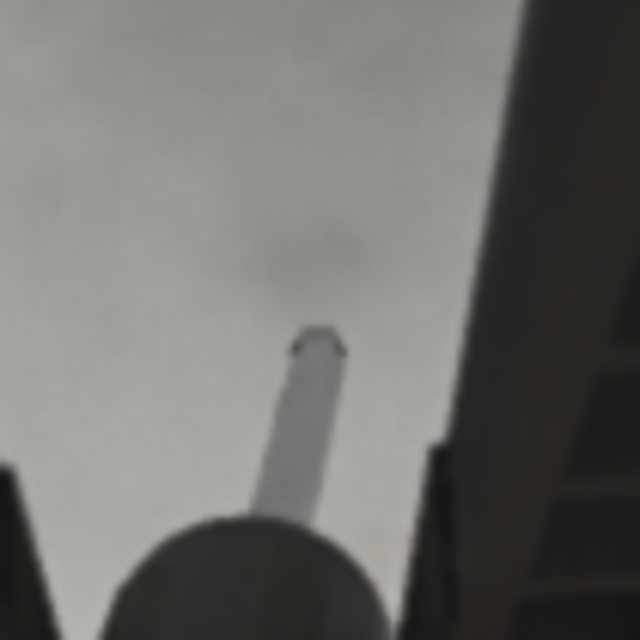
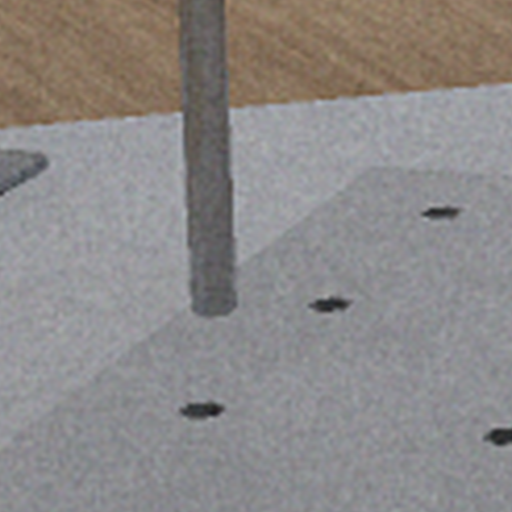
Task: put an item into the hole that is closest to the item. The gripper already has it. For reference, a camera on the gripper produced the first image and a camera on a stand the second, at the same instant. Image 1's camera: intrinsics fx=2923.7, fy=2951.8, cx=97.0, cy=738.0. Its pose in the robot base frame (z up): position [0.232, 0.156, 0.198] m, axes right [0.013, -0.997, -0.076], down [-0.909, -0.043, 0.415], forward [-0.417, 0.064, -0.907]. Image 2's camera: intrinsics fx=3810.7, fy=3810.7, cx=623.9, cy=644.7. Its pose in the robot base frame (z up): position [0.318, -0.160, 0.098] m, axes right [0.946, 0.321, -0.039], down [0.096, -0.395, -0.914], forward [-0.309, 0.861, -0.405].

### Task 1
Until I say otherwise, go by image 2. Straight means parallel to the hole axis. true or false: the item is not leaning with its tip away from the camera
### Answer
true
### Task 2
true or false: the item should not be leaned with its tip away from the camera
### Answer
false
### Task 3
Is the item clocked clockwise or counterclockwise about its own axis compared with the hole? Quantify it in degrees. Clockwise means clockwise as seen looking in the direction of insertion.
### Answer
4.4 degrees counterclockwise
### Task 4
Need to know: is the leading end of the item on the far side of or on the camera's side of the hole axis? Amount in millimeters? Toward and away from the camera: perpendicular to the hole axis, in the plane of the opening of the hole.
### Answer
1.0 mm to the camera's side
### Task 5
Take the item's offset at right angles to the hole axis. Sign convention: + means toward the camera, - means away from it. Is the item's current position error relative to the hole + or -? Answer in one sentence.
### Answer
The error is +.
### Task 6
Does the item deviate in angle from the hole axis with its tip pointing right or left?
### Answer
Left
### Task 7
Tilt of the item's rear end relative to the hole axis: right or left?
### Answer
Right
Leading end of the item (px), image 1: (317, 363)
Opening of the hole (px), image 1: (317, 352)
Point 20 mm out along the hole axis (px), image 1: (315, 432)
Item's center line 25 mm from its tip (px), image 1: (294, 464)
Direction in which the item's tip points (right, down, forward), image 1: [0.13, -0.39, 0.91]
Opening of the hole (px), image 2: (201, 410)
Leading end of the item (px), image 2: (214, 312)
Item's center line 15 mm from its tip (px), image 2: (207, 159)
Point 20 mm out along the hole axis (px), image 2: (184, 212)
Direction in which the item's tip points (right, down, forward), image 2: [0.00, 0.93, 0.36]
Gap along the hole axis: 10.2 mm
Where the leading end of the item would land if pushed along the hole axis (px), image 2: (222, 412)
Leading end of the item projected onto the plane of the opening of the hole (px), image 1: (318, 325)
